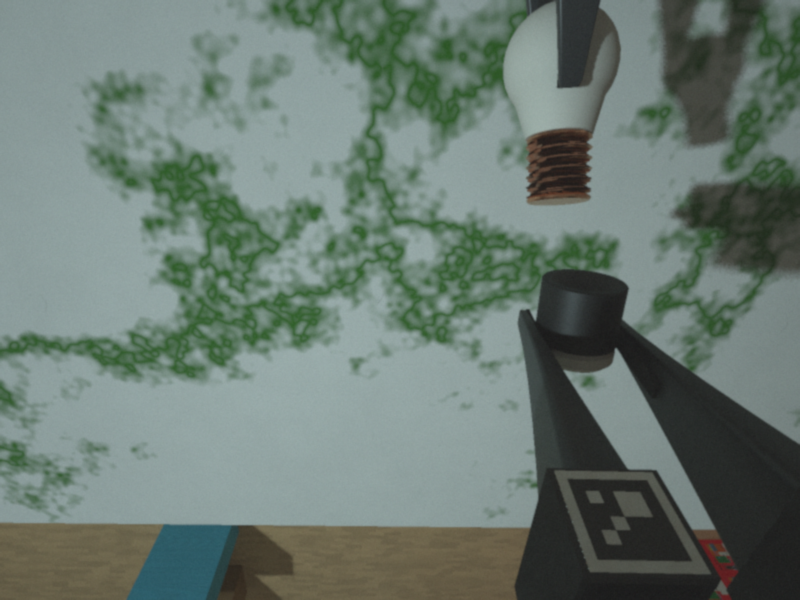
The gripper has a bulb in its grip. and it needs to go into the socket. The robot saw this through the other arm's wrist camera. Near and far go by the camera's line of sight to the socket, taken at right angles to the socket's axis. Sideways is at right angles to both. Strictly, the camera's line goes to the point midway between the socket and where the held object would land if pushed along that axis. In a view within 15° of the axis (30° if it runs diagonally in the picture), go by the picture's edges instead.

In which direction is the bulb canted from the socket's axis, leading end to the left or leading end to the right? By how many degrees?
8° right
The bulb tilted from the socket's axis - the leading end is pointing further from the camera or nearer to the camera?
Nearer
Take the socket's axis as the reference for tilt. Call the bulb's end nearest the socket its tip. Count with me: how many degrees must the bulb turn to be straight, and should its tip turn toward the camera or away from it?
14 degrees, away from the camera.
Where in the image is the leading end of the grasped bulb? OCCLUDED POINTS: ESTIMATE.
(557, 202)
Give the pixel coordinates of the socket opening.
(584, 280)
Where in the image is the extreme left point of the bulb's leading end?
(528, 203)
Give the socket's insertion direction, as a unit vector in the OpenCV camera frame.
[-0.02, 0.93, 0.35]
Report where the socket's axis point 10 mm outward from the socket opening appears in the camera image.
(590, 245)
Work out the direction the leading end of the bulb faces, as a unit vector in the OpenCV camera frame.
[0.02, 1.00, 0.09]
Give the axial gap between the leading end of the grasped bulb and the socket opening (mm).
21.2
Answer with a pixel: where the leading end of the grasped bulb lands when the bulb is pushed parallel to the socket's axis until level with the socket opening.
(546, 277)
